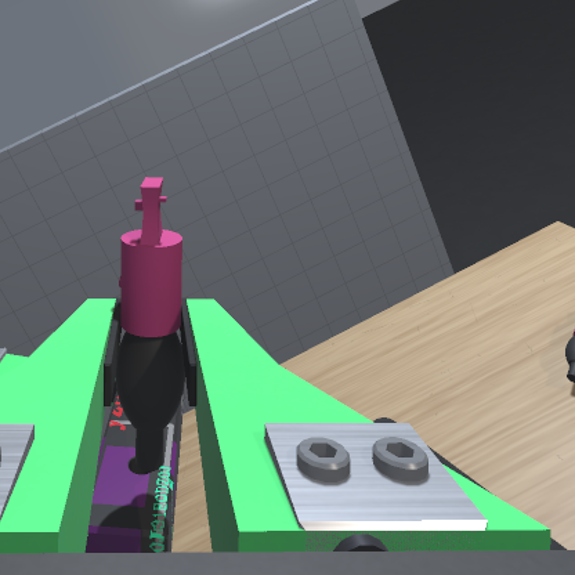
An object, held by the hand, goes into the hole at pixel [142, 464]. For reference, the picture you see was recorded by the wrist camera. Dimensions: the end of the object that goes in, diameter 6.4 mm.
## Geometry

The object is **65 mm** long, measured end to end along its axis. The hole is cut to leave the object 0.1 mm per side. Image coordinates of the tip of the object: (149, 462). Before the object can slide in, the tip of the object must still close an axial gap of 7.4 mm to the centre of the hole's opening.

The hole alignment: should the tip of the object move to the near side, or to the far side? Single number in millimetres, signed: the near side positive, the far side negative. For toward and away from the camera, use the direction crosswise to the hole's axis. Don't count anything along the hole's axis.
-9.4

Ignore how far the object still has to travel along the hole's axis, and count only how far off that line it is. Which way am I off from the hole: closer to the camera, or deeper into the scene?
Closer to the camera.

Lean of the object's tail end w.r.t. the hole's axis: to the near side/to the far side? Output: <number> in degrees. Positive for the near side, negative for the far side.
0
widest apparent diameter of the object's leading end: 28 px
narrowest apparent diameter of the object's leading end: 19 px
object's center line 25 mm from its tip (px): (150, 357)
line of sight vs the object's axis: 54°
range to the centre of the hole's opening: 16.6 cm
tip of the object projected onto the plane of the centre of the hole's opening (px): (149, 492)
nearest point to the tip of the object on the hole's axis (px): (142, 435)
